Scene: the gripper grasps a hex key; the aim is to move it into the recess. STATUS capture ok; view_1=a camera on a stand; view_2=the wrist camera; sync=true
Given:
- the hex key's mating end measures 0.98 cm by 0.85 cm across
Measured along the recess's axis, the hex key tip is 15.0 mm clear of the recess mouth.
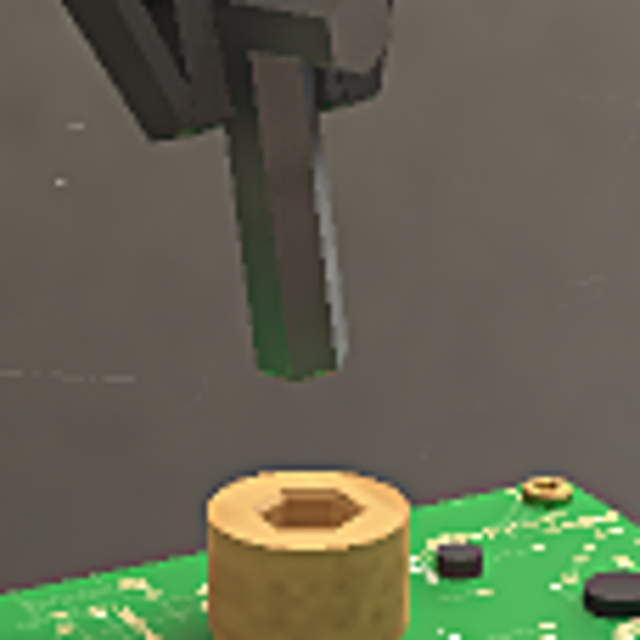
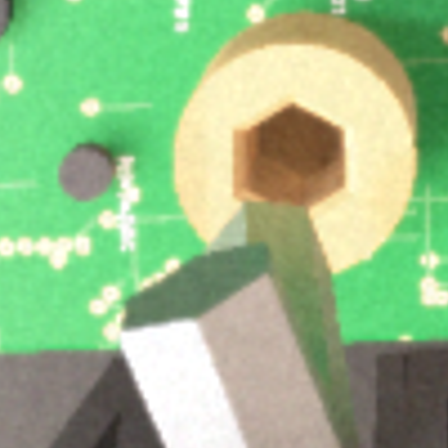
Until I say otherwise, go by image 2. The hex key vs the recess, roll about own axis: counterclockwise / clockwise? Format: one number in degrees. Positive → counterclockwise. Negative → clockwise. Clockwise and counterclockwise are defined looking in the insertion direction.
+20
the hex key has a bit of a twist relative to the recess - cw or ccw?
ccw
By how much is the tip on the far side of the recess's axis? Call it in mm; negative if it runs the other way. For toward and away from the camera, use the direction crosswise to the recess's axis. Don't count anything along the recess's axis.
+2.8
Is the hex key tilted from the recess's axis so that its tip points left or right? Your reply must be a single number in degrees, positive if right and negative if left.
-7
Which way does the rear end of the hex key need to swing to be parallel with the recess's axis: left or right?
Left
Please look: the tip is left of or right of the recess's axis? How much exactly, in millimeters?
0.1 mm left
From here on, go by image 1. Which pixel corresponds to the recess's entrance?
[307, 509]
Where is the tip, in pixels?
[303, 364]
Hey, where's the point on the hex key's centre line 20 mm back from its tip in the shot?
[280, 185]
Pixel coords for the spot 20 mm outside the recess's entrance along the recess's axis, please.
[307, 328]
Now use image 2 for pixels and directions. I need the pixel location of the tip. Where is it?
[267, 253]
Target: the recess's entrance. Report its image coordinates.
[294, 162]
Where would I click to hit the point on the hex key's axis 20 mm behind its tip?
[274, 360]
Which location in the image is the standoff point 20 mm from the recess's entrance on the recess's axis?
[272, 243]
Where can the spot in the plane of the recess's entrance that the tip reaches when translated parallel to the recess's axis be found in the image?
[284, 191]
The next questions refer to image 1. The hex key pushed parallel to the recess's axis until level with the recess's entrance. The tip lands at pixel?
[303, 499]
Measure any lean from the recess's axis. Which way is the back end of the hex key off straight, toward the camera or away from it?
Toward the camera, by 3°.
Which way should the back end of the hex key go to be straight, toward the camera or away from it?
Away from the camera, by 3°.
